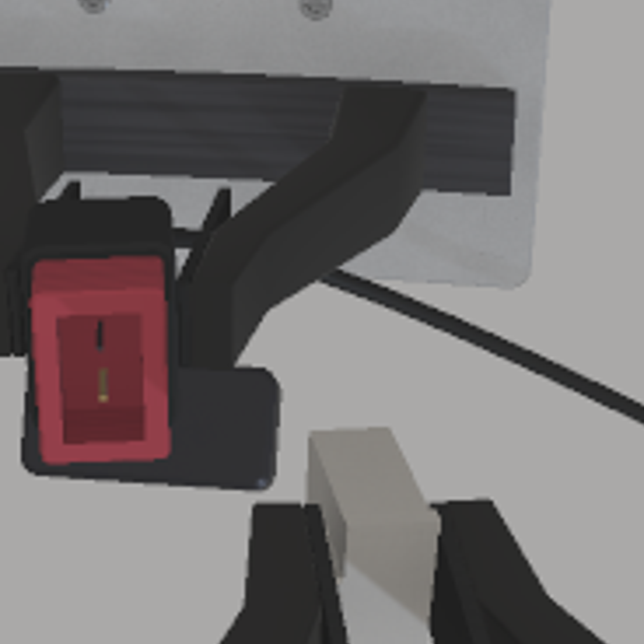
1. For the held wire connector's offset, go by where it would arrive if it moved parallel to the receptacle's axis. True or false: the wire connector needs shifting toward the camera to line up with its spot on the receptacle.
True

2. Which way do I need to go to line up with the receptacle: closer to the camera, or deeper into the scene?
Closer to the camera.

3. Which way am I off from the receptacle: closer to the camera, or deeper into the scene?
Deeper into the scene.

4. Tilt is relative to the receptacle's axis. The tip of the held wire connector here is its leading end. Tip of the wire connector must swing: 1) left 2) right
2

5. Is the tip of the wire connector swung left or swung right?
It's swung left.

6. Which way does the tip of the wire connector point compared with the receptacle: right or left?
Left

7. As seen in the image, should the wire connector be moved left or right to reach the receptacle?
Left

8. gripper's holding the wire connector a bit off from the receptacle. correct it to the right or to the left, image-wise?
to the left
